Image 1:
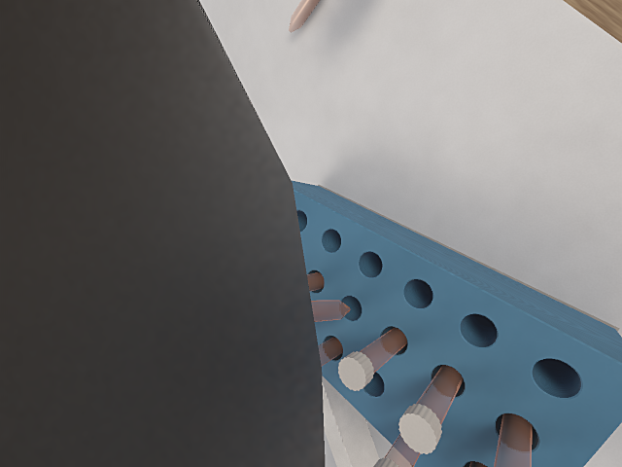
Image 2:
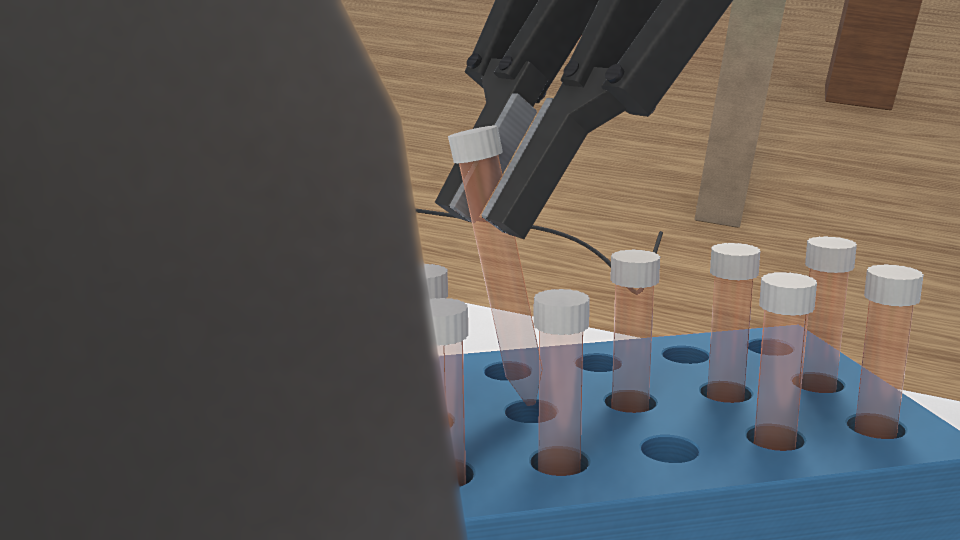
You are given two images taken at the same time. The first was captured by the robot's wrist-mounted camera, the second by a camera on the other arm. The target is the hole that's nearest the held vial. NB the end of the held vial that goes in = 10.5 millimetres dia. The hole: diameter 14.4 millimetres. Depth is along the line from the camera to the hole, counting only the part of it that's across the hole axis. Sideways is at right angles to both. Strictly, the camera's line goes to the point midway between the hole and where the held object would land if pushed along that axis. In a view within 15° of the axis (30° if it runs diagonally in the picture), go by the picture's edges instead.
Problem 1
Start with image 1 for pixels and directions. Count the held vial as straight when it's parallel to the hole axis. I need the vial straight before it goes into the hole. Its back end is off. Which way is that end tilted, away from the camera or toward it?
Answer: Away from the camera.

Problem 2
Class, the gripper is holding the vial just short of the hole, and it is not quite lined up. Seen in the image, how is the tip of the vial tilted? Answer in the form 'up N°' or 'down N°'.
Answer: down 11.7°

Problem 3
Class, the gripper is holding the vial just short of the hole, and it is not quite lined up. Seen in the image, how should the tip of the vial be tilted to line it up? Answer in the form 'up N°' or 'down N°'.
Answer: up 11.7°

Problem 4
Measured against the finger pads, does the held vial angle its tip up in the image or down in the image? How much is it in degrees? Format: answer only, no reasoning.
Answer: down, 9.4°

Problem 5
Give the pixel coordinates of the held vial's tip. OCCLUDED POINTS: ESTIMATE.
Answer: (348, 309)

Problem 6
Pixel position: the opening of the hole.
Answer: (350, 308)

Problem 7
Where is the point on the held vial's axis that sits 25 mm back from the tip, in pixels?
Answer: (318, 310)

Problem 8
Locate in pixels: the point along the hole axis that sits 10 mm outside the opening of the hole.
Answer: (340, 312)

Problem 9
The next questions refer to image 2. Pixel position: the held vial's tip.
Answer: (530, 403)

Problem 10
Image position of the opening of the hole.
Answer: (530, 410)

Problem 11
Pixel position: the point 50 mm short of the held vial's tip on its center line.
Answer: (493, 230)

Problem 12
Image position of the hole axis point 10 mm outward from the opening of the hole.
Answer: (530, 377)

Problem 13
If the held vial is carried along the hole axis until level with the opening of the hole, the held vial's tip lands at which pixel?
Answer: (530, 410)

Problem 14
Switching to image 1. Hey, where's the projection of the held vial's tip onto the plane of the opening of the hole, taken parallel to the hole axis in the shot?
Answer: (350, 308)
